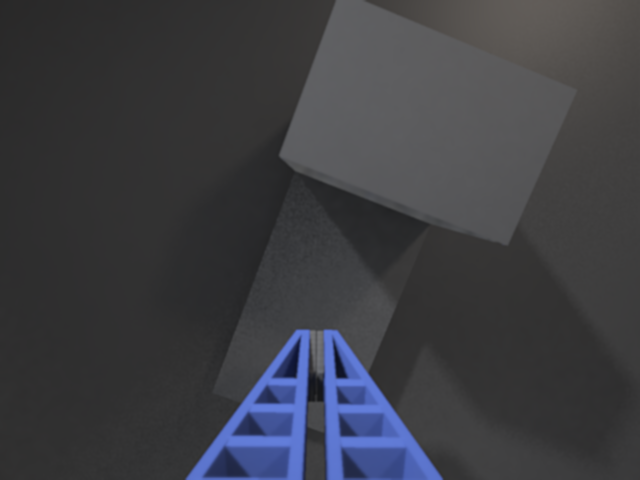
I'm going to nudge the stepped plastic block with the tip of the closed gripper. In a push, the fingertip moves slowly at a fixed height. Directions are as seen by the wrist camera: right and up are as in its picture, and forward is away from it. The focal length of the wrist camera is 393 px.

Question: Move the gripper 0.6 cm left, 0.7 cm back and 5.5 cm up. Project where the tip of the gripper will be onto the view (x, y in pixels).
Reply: (294, 136)

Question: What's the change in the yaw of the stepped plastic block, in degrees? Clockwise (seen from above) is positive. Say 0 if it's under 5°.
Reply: 10

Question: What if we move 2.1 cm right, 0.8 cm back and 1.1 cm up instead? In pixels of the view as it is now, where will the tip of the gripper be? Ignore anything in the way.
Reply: (401, 309)

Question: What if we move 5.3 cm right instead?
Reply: (511, 344)

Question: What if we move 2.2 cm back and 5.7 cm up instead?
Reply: (315, 107)

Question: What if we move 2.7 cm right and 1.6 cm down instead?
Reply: (416, 403)

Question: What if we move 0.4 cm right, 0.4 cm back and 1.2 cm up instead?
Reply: (331, 302)
